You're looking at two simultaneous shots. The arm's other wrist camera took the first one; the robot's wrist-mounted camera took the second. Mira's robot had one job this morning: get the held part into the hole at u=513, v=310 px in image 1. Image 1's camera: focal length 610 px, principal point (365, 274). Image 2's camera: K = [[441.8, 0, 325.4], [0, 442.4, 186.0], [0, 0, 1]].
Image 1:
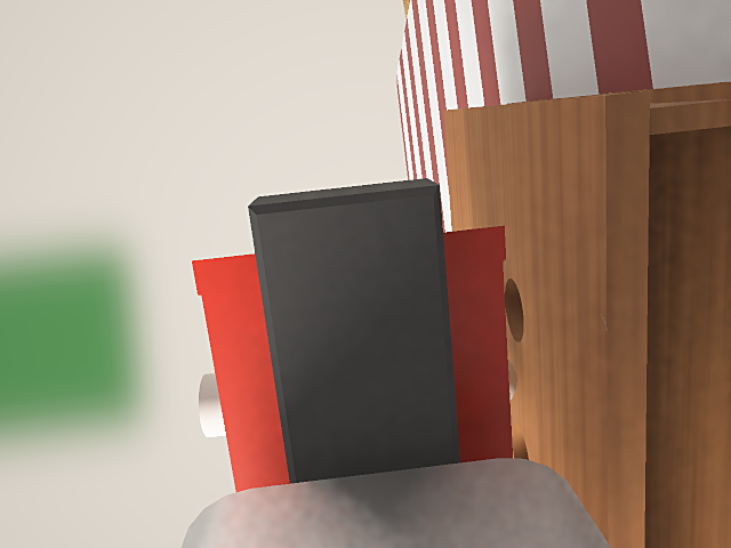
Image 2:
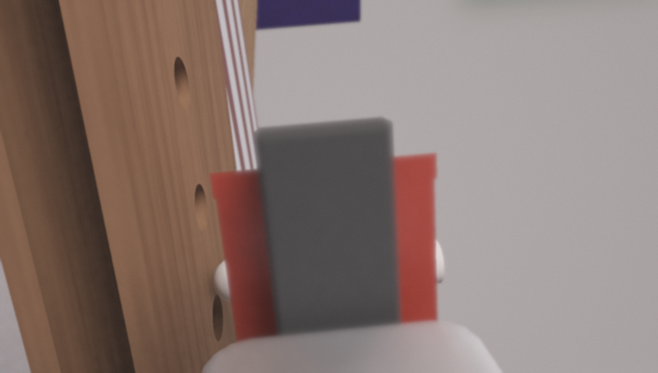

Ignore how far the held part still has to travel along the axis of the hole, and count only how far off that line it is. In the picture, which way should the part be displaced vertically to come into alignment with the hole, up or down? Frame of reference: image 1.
Up
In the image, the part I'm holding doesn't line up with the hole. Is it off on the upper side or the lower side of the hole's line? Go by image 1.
lower
